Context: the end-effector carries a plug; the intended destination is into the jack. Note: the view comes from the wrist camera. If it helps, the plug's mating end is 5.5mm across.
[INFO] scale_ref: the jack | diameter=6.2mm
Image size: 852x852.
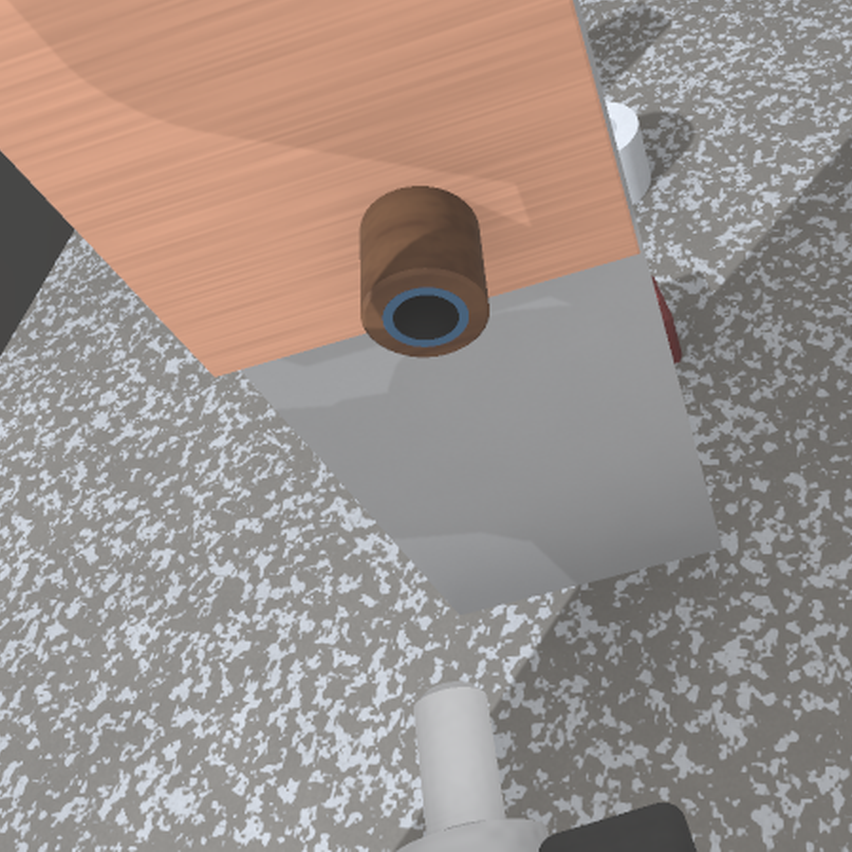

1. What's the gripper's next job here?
Tilt the plug's tail end 3° left, pivoting on its leading end. Move the plug 4.6 mm towards the camera. Then push it straight in.
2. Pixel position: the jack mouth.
(426, 317)
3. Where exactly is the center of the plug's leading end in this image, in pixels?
(449, 692)
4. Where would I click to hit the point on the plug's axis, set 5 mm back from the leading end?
(457, 758)
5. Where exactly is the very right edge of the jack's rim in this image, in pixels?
(459, 316)
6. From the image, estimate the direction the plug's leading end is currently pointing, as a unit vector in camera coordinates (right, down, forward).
[-0.21, -0.76, 0.62]
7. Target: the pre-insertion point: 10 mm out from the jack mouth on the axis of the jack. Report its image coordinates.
(431, 400)
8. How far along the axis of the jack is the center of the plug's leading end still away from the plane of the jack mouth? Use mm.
34.7 mm
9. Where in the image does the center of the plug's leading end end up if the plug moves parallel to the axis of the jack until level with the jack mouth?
(426, 349)
